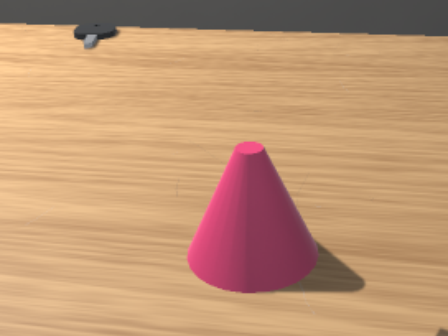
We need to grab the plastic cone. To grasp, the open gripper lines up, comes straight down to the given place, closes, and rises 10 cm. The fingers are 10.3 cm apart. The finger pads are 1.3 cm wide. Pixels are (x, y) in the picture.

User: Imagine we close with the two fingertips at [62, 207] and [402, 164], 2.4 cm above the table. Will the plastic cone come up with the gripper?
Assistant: Yes.
